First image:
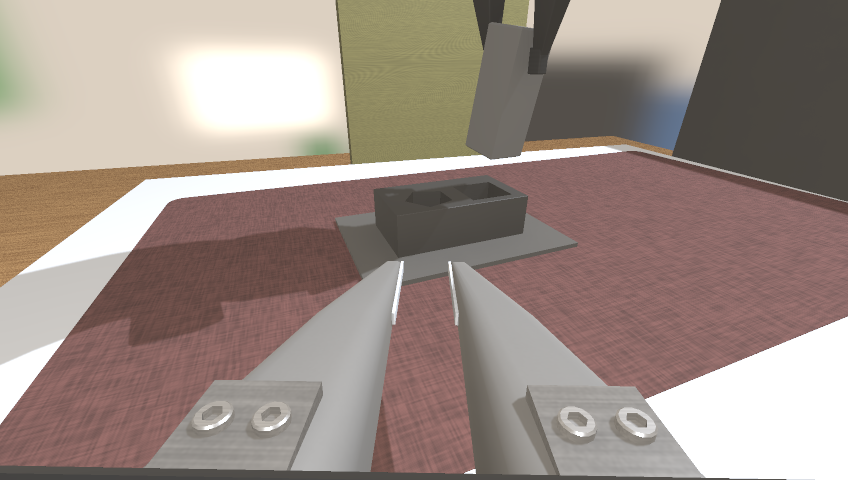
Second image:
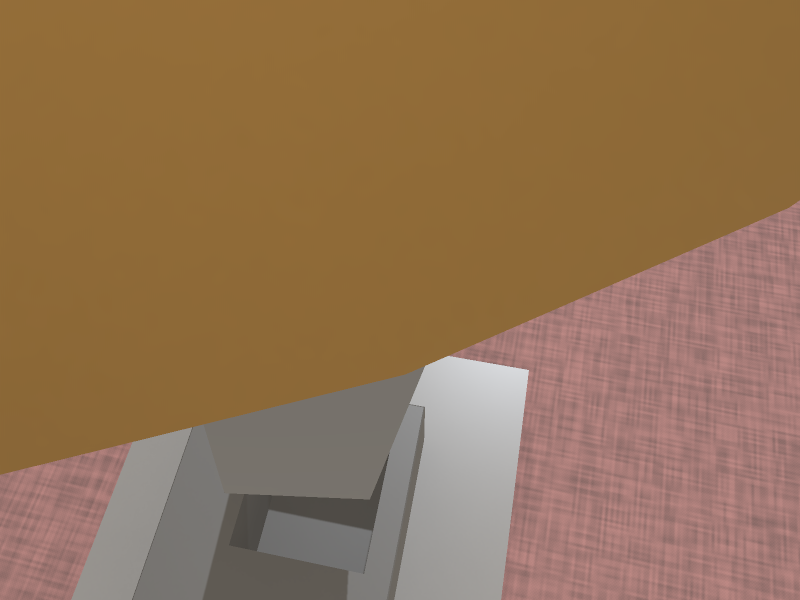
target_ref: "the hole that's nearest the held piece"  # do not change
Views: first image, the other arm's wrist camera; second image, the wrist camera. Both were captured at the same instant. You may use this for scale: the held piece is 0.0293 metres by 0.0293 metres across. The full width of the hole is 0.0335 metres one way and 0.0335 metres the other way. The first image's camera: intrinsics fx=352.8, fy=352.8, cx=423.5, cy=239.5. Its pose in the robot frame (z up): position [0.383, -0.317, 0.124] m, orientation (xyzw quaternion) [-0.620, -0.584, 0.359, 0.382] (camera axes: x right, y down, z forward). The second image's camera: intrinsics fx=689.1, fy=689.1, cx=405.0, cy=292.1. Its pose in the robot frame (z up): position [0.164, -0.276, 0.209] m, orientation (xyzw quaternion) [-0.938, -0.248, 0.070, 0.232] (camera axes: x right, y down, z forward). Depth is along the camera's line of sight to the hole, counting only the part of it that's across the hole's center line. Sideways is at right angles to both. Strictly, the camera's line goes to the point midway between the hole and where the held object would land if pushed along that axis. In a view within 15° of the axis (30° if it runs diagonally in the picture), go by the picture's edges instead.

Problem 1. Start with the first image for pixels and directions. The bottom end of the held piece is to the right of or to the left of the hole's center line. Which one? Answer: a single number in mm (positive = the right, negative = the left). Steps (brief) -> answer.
Tip at (492, 151), hole at (481, 190)
Gap along the axis ≈ 29.7 mm
Pushed straight in, it lands at (489, 189)
Its miss has a component of 7.4 px to the right
Scale that way ≈ 1.3 px/mm
Offset = 7.4 / 1.3 = 5.7 mm
So: 5.7

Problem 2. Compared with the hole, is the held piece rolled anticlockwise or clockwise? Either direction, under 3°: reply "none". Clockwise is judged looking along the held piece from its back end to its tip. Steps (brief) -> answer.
Across its tip, its midline runs from (480, 145) to (504, 158)
Matched to the hole, that would run from (483, 145) to (502, 158)
So it's rolled about 11° anticlockwise
So: Anticlockwise

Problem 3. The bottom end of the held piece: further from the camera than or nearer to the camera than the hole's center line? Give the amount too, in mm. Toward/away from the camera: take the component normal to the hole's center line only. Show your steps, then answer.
The first image: tip at (492, 151), hole at (481, 190)
The second image: tip at (303, 429), hole at (313, 489)
Let g be the gap along the axis, d the offset away from the first image's camera, and s the offset to the right in the first image
s ≈ 5.7 mm
In the first image it looks 29.2 mm out along the axis: 0.95 g + 0.32 d = 29.2
In the second image it looks 11.8 mm out along the axis: 0.25 g + 0.95 d + 0.2 s = 11.8
Solving: g = 29.6 mm, d = 3.4 mm
So: 3.4 mm further

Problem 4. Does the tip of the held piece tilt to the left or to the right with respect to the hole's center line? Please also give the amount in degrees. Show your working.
Tip at (492, 151)
50 mm back along its center line: (509, 79)
If it were straight, that would be at (498, 77)
The difference has a component of 10.7 px to the right
At about 1.51 px/mm, that's 10.7 / 1.51 = 7.1 mm
Its back end leans asin(7.1 / 50) = 8° that way, so its tip points to the left
So: 8° left

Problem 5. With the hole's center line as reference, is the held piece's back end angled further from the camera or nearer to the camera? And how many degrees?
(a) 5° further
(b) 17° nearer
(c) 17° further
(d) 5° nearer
d

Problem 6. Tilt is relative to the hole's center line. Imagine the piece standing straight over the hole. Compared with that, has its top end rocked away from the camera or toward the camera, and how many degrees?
Toward the camera, 5 degrees.

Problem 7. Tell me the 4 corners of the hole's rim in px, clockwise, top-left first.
(452, 186), (488, 182), (512, 194), (473, 200)

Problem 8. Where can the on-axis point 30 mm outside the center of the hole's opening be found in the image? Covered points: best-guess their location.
(484, 151)

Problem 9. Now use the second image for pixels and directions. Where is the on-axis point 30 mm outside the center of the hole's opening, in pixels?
(294, 458)

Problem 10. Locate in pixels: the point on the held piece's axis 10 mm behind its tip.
(304, 412)

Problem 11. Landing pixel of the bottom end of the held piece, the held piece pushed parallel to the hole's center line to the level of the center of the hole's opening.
(321, 463)
